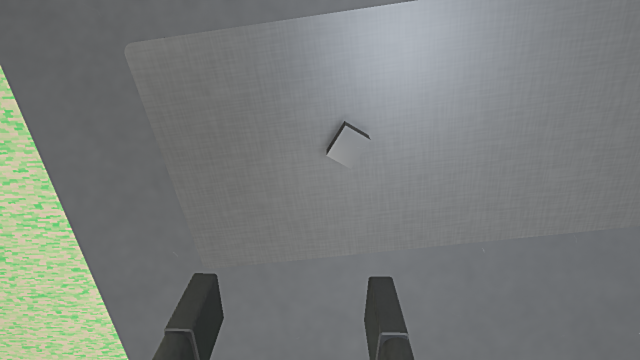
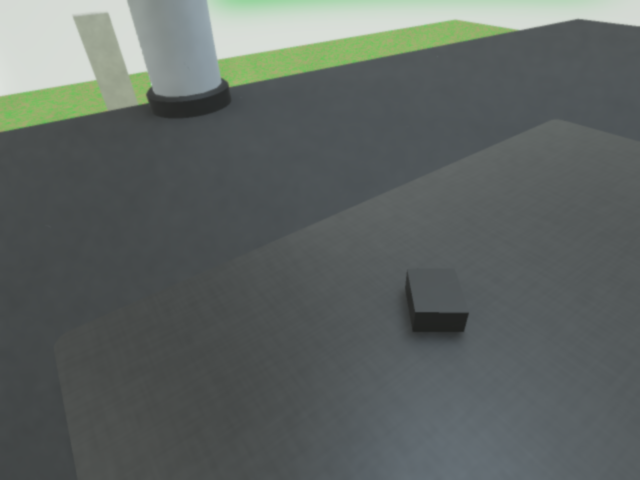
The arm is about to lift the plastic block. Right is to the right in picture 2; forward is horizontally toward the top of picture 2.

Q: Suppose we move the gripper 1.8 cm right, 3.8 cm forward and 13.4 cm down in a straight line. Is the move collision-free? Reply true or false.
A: true
